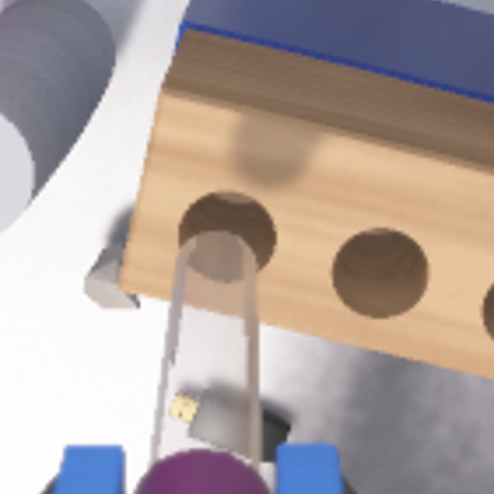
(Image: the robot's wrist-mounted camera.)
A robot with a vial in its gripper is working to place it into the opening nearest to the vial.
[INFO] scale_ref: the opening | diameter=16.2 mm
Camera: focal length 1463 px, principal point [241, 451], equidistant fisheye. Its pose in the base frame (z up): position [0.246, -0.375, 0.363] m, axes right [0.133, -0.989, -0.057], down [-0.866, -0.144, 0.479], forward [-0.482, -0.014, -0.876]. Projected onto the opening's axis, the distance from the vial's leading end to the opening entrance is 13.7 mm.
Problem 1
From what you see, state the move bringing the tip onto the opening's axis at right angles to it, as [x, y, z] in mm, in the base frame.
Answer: [0.1, -0.8, 0.0]
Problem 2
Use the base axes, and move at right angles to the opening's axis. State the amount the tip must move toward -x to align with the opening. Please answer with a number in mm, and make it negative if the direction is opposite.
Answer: 0
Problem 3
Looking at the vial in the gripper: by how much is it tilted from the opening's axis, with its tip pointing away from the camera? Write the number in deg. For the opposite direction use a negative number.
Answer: 2.7
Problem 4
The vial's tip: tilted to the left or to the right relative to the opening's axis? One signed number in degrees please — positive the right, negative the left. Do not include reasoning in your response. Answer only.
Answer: -2.6
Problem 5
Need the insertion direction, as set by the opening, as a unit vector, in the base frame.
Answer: [0.00, 0.00, -1.00]
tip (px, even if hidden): [216, 267]
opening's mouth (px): [227, 237]
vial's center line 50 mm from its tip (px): [208, 400]
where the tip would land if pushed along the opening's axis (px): [222, 237]
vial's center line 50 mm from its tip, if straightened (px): [187, 414]
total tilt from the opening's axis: 3.8 degrees
